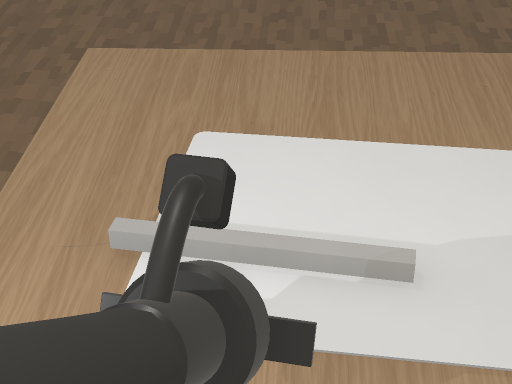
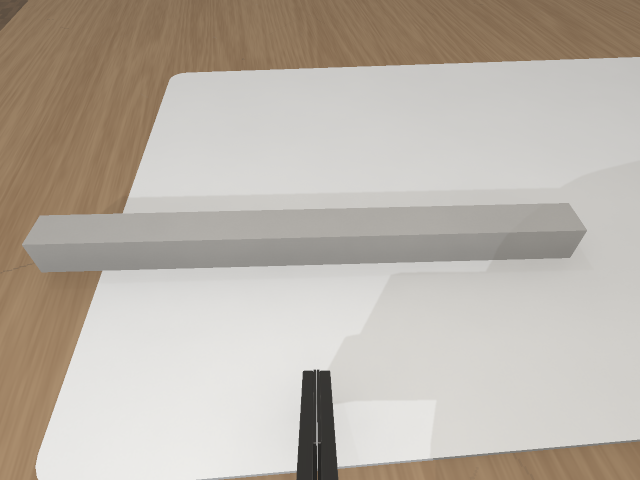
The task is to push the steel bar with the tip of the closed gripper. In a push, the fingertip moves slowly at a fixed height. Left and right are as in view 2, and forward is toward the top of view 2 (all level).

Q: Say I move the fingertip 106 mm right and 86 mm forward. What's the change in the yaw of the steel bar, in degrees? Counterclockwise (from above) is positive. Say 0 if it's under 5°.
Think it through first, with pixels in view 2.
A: The push goes from (316, 388) to (543, 214).
In view 2, it goes mostly right.
The center of mass is at (309, 237).
The push's line passes below the center of mass.
Pushing right, below the center of mass, turns it counterclockwise.
Answer: 9

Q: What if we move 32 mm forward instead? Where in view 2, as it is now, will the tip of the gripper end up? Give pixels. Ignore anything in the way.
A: (317, 308)

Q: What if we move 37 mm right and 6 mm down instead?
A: (424, 396)
